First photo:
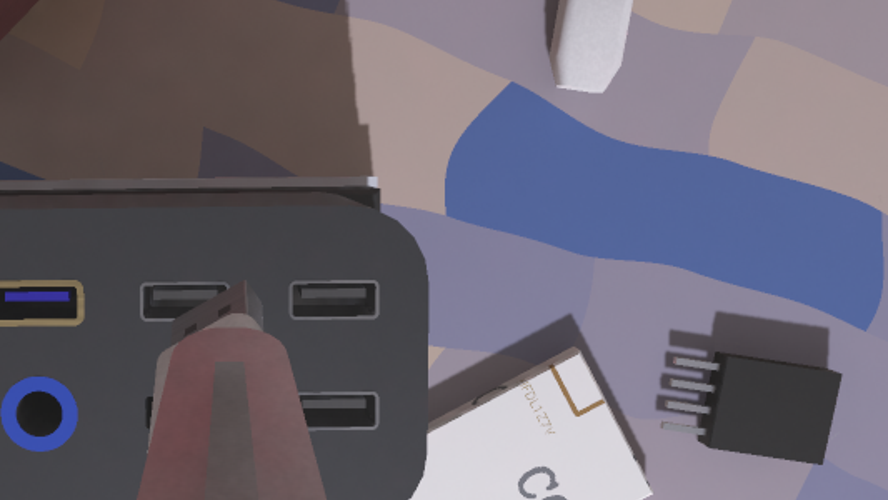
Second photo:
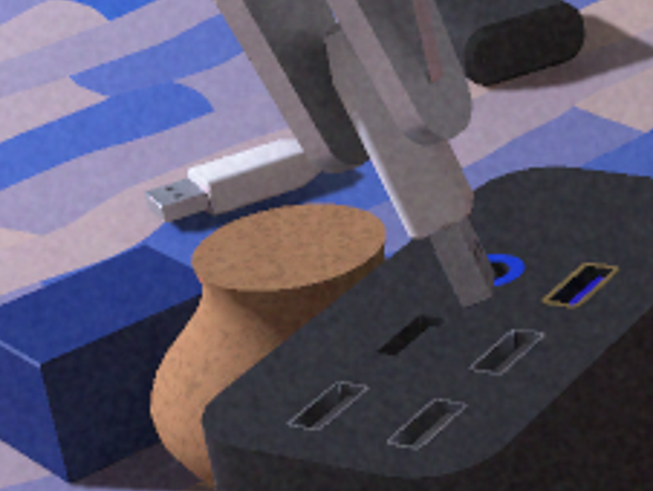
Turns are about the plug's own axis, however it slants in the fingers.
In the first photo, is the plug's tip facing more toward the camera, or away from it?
away
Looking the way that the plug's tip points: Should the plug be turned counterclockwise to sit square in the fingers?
no
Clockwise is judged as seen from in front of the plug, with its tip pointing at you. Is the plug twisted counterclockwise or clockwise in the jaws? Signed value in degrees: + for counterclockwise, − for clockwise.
-31.8
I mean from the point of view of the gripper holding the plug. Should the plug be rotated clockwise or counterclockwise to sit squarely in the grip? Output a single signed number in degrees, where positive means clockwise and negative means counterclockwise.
31.8
